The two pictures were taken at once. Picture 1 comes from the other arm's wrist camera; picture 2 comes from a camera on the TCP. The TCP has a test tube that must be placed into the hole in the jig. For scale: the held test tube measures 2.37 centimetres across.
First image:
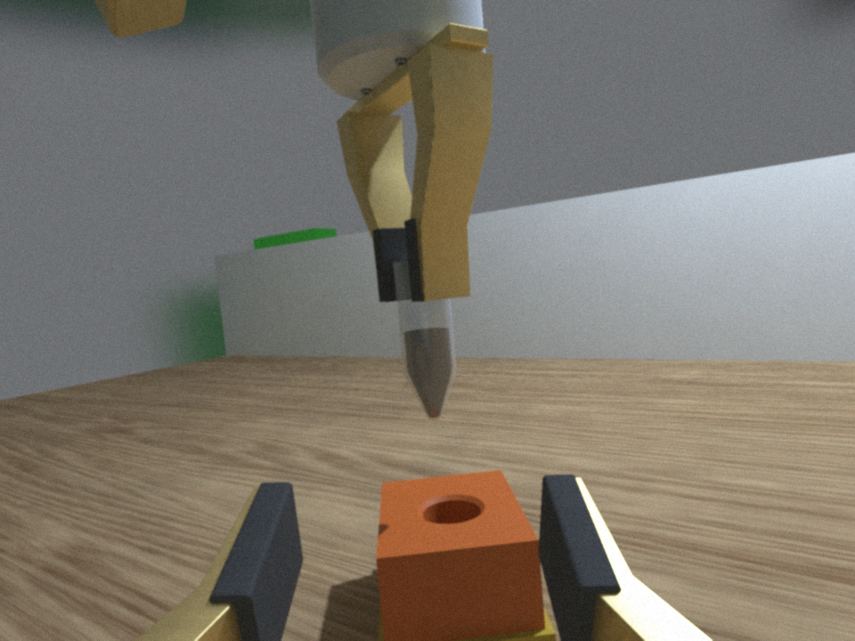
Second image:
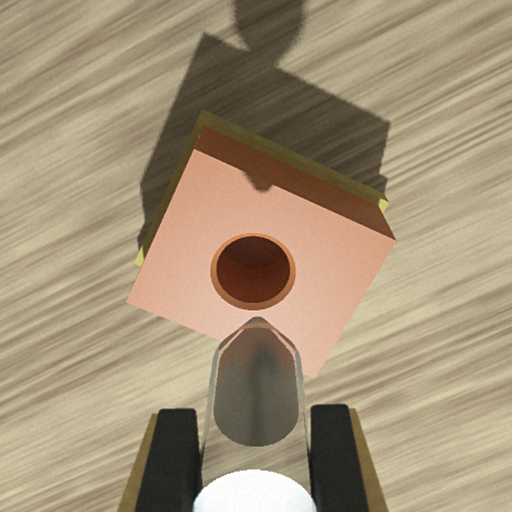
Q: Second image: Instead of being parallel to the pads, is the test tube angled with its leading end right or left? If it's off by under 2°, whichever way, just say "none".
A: none
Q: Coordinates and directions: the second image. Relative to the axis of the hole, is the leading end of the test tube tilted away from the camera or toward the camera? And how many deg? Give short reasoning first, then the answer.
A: If it were straight, the test tube would be seen about 30° from end-on
It's seen about 30° from end-on
Its back end leans 30 - 30 = 0°
Final answer: 0°
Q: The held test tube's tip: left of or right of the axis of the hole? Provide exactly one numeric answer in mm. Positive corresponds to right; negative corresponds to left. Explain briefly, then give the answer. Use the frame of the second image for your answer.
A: Leading end at x=257, y=325, hole at x=253, y=272
Gap along the axis ≈ 42.8 mm
Pushed straight in, it lands at x=258, y=263
Its miss has a component of 5.3 px right
Scale that way ≈ 2.78 px/mm
Offset = 5.3 / 2.78 = 1.9 mm
Final answer: 1.9
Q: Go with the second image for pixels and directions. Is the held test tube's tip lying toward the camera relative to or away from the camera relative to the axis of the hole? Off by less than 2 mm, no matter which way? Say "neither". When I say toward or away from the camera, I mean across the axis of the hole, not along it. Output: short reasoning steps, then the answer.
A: The second image: leading end at x=257, y=325, hole at x=253, y=272
The first image: leading end at x=434, y=418, hole at x=451, y=508
Let g be the gap along the axis, d the offset away from the second image's camera, and s the offset to the right in the second image
s ≈ 1.9 mm
In the second image it looks 15.4 mm out along the axis: 0.43 g + 0.9 d - 0.01 s = 15.4
In the first image it looks 39.1 mm out along the axis: 0.91 g + 0.19 d + 0.36 s = 39.1
Solving: g = 42.9 mm, d = -3.4 mm
Final answer: toward
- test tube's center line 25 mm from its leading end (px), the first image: x=429, y=363
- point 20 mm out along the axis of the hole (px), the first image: x=447, y=466
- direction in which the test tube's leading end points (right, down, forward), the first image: [0.09, 0.99, 0.08]
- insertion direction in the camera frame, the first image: [0.09, 0.99, 0.08]
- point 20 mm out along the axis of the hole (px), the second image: x=252, y=298
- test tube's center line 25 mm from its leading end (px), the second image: x=256, y=374
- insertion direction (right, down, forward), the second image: [0.00, -0.36, 0.93]
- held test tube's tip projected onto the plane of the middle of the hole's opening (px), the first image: x=442, y=509
